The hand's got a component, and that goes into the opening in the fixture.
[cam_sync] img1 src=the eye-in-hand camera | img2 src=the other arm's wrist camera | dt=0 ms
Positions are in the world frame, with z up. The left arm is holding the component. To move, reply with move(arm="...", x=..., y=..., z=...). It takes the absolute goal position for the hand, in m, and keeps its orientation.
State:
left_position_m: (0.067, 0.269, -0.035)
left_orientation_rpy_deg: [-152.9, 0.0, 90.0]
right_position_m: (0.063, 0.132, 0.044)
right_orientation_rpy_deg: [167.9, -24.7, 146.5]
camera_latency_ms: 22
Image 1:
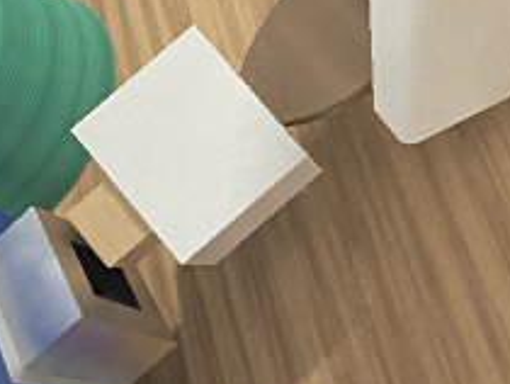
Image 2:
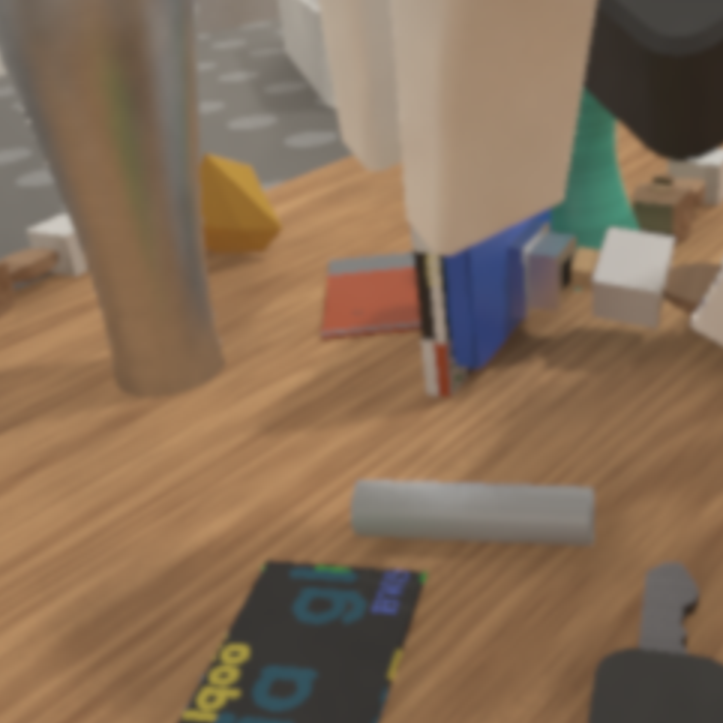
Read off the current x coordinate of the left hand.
0.067 m
